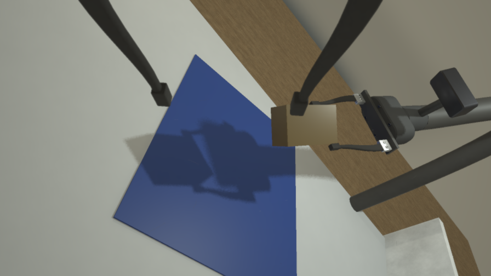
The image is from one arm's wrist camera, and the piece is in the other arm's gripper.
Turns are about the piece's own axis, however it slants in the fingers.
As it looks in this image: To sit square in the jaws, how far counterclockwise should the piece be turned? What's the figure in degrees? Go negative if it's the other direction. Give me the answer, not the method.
+30
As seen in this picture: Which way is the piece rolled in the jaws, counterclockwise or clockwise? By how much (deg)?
30° clockwise
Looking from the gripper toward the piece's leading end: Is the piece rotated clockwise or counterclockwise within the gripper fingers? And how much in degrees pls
30° counterclockwise
